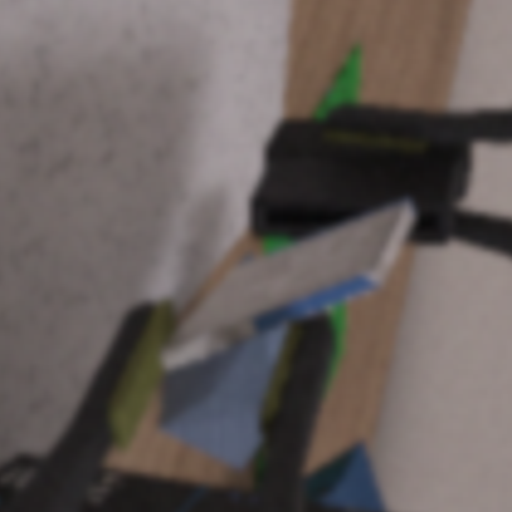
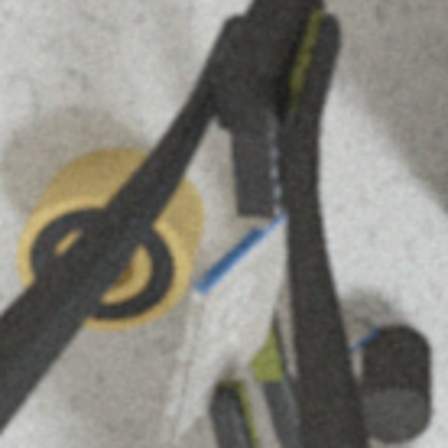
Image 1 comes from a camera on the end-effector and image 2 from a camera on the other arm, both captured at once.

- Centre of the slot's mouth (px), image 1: (348, 221)
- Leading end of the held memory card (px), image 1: (324, 240)
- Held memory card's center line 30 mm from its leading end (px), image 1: (273, 313)
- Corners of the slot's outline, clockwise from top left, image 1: (261, 210), (435, 216), (435, 233), (262, 227)
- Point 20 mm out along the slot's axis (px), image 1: (321, 301)
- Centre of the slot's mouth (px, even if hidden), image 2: (283, 150)
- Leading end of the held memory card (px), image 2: (252, 235)
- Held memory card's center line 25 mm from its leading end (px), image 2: (223, 356)
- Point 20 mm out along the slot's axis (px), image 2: (292, 257)
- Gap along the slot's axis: 16.0 mm
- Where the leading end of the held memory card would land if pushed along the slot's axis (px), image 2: (244, 148)
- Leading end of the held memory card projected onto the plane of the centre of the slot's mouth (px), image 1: (346, 181)
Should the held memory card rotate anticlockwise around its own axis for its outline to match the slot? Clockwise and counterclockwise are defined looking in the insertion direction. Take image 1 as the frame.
No
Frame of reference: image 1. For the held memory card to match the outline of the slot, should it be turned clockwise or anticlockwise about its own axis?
Clockwise
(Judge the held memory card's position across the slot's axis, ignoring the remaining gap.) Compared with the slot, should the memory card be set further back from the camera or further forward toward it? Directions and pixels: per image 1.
Further back
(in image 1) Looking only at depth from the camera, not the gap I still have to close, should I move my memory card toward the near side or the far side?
Toward the far side.
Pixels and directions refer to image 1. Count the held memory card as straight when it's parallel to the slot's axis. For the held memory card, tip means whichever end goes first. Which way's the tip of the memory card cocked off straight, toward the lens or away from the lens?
Away
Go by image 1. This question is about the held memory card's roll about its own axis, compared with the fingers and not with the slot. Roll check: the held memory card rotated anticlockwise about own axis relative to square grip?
Yes
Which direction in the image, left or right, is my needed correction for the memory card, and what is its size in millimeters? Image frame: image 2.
Right, 5.9 mm
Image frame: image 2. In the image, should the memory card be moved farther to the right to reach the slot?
Yes
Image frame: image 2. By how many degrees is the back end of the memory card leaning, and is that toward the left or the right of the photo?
15.2°, toward the left.
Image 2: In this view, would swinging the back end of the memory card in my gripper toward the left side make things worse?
Yes
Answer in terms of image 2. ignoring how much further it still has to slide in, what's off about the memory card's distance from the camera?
it's too far
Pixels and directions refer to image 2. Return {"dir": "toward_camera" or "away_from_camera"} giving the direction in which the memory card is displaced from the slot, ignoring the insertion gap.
{"dir": "away_from_camera"}
